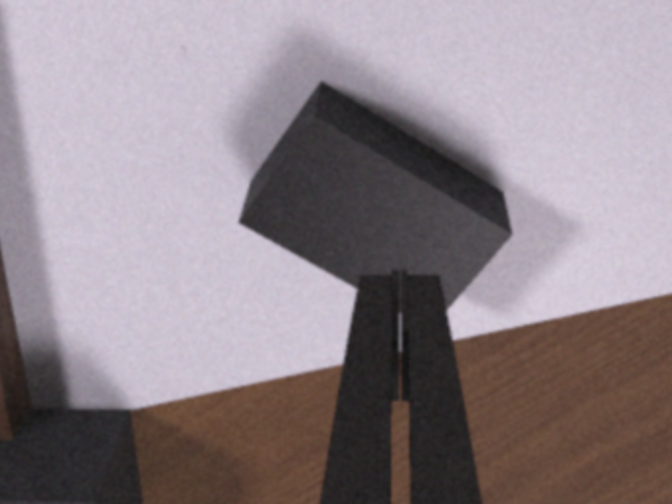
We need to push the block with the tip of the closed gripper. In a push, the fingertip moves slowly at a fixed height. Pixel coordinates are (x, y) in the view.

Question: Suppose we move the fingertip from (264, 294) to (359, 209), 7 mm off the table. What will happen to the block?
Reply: It slides along with almost no turn.
